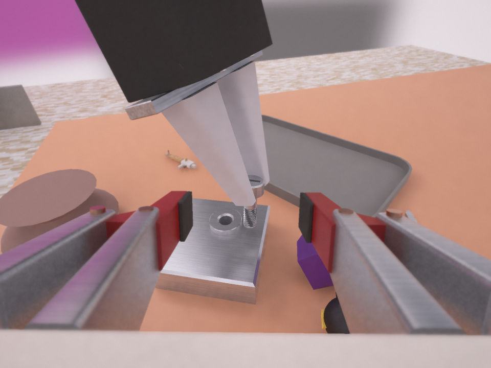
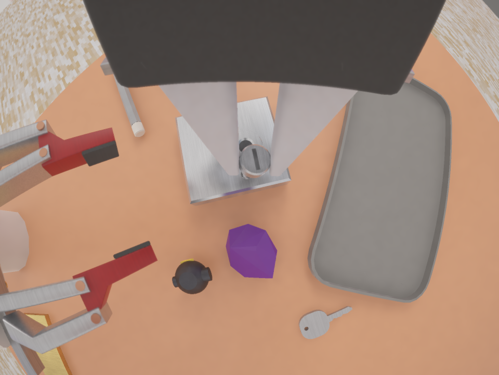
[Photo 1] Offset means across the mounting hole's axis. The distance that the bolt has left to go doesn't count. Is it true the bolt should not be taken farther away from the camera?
No

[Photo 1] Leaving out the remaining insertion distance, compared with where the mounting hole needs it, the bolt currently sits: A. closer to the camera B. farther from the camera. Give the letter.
A

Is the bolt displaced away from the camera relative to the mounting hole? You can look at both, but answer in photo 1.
No

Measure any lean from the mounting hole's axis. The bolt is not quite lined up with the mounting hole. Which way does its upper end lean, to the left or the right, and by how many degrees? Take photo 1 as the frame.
To the right, 4°

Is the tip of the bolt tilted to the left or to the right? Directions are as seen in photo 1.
The tip is tilted to the left.

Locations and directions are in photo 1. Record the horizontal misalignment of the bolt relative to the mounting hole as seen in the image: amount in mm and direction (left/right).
18.7 mm right

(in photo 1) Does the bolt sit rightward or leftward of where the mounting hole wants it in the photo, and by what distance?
Rightward, 18.7 mm

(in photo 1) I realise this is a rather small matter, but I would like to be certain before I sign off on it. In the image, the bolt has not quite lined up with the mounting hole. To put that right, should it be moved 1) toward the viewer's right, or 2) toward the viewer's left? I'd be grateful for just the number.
2

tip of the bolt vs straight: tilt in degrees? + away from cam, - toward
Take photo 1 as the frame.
-8°

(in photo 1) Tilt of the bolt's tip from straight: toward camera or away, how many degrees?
Toward, 8°
